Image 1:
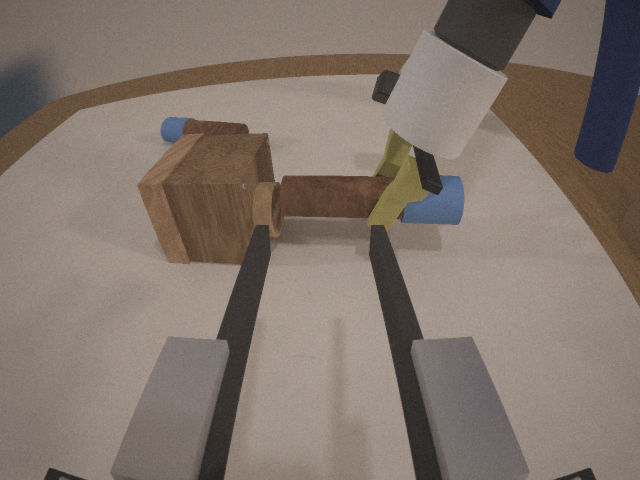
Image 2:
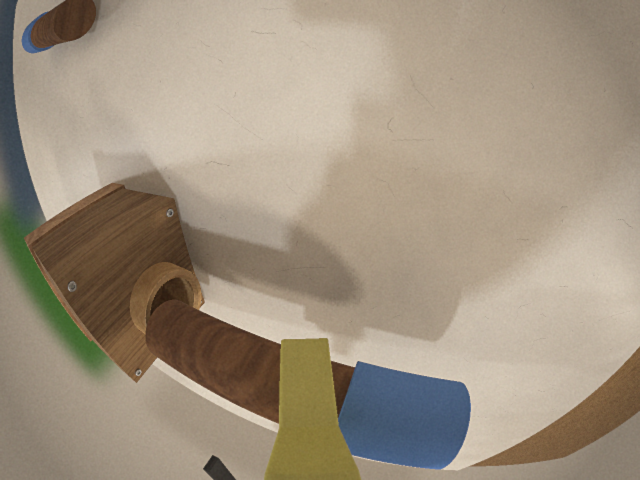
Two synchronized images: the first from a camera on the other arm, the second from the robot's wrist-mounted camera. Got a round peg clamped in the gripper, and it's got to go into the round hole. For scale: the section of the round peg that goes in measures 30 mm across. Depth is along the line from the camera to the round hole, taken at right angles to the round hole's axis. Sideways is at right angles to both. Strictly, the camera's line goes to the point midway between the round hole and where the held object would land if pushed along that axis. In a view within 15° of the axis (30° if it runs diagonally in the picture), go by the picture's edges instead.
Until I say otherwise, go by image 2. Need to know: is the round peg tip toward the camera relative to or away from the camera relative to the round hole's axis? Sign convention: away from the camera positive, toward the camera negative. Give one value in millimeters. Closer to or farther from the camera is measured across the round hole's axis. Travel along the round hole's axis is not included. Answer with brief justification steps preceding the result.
Image 2: tip at (168, 328), round hole at (176, 308)
Image 1: tip at (284, 195), round hole at (278, 209)
Let g be the gap along the axis, d the offset away from image 2's camera, and s the offset downward in image 2
s ≈ 11.1 mm
In image 2 it looks 1.0 mm out along the axis: 0.76 g + 0.65 d - 0.03 s = 1.0
In image 1 it looks 4.6 mm out along the axis: 0.97 g - 0.12 d - 0.21 s = 4.6
Solving: g = 6.5 mm, d = -5.5 mm
So: -5.5
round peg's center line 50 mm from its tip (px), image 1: (353, 196)
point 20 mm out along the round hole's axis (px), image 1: (304, 210)
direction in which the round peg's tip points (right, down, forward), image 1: [-0.99, -0.03, 0.12]
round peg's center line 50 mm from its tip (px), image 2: (257, 374)
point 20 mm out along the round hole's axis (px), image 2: (204, 322)
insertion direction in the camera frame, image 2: [-0.94, -0.22, 0.25]
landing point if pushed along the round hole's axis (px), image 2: (160, 323)
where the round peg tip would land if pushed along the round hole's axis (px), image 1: (276, 195)
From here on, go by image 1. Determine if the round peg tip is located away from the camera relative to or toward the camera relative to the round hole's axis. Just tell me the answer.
toward
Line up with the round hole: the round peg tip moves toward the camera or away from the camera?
away
